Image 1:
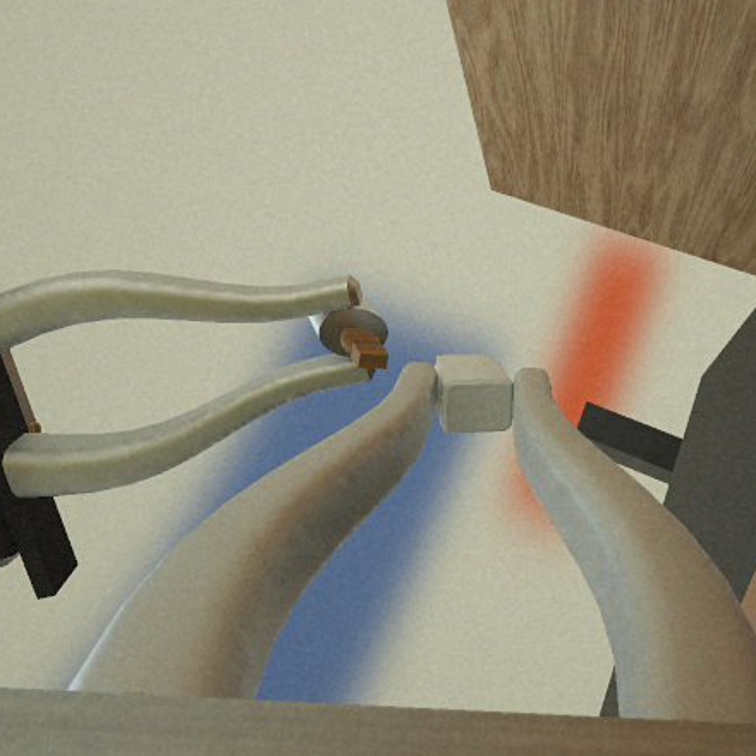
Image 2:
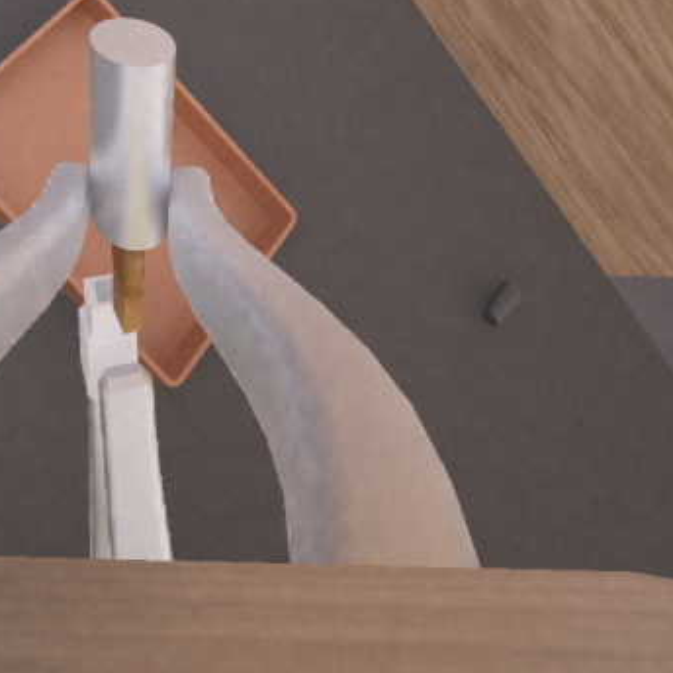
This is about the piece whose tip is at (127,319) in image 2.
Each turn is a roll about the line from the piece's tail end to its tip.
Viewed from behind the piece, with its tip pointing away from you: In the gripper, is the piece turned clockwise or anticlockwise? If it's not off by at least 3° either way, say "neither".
Anticlockwise
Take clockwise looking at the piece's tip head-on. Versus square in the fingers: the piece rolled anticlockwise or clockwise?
Clockwise
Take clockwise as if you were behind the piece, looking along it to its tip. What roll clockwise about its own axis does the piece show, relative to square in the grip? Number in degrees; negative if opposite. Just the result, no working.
-21
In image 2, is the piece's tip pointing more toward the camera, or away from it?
Away
